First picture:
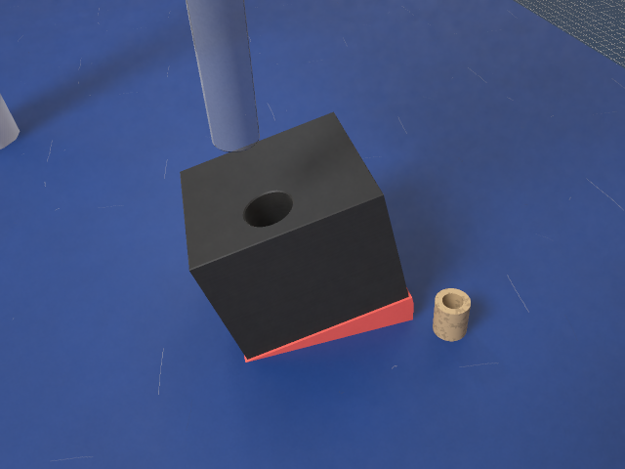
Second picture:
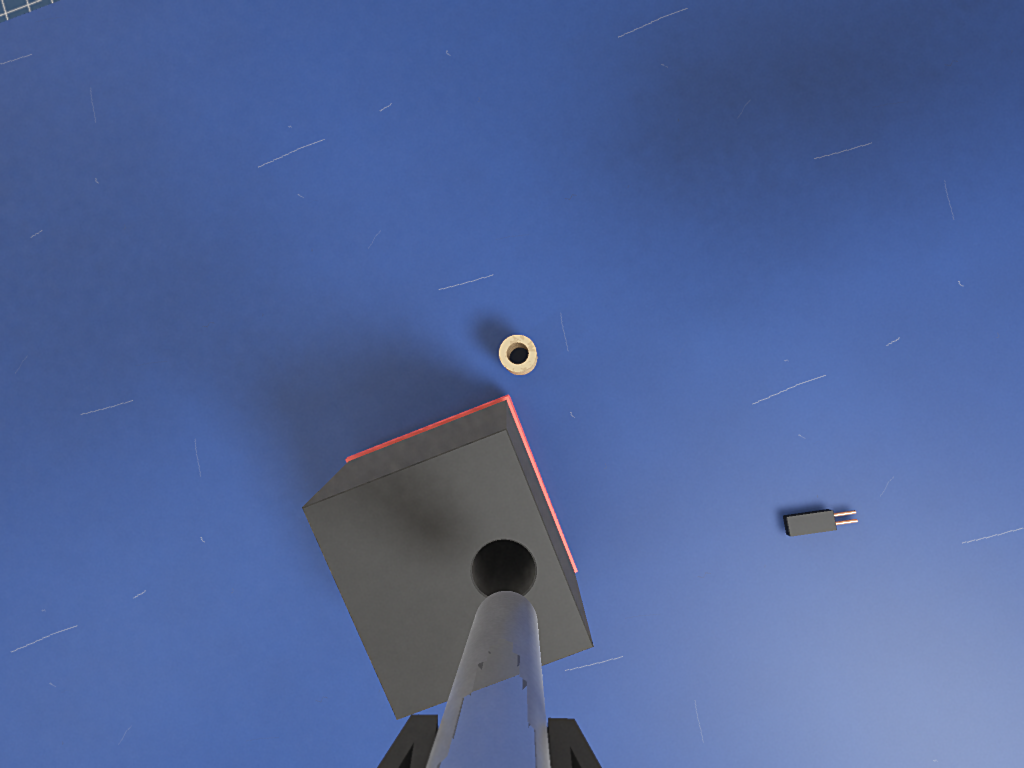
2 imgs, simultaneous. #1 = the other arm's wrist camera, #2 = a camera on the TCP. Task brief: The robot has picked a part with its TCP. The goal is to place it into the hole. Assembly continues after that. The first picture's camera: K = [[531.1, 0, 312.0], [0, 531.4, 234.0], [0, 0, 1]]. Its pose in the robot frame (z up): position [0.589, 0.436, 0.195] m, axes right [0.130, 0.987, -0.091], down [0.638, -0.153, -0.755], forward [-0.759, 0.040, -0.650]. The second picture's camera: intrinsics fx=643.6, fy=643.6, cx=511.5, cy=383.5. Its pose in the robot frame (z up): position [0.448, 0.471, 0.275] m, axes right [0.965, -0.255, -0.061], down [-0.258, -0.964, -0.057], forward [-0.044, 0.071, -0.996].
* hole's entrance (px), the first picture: (268, 208)
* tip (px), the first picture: (236, 140)
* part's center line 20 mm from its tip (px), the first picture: (228, 88)
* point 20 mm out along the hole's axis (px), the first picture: (250, 168)
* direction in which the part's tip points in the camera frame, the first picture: [0.03, 0.72, 0.69]
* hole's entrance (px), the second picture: (503, 570)
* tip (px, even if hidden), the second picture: (506, 622)
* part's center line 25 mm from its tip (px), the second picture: (503, 648)
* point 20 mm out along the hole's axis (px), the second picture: (503, 599)
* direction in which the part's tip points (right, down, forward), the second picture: [0.02, 0.13, 0.99]
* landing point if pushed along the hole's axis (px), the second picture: (506, 571)
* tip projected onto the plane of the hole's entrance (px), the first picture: (267, 209)

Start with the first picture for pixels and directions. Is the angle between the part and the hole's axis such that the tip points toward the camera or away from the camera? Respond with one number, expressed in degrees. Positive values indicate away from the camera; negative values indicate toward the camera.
4.9

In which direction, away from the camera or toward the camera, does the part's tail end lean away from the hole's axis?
toward

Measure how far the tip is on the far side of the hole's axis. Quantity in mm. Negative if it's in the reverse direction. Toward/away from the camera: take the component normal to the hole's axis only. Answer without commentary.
-0.7

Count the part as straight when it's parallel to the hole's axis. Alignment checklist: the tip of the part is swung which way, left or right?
left

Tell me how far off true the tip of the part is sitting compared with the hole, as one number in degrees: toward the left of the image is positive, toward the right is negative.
13.4°
